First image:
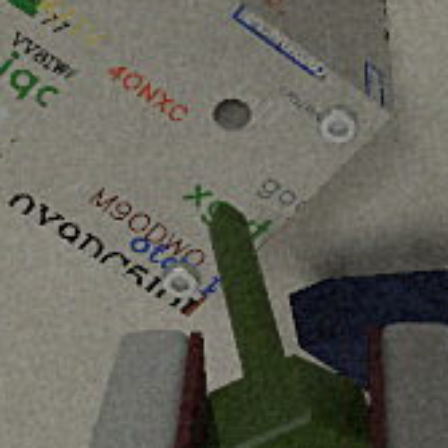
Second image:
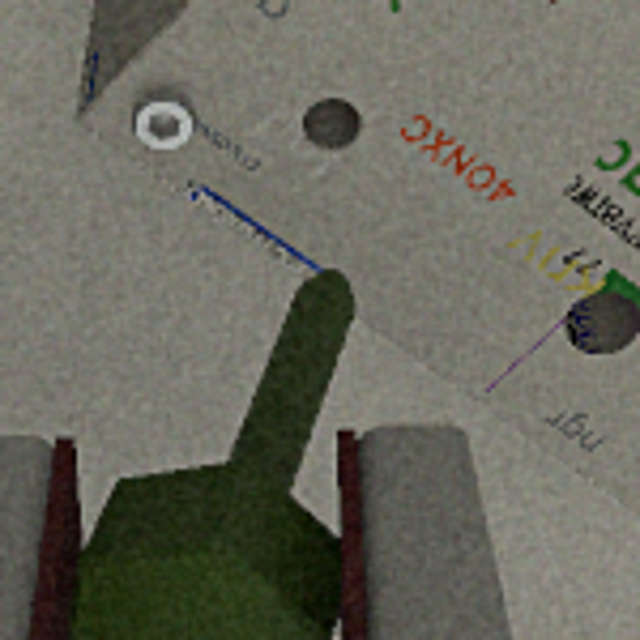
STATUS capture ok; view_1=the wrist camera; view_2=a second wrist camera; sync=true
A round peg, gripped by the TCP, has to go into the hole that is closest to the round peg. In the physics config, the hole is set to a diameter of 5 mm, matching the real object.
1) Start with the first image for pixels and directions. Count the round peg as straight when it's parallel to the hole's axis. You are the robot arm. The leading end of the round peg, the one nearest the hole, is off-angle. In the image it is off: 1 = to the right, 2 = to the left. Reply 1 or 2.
2
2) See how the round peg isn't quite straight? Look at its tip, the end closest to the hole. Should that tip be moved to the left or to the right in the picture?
Right
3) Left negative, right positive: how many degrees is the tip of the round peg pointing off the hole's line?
-14°
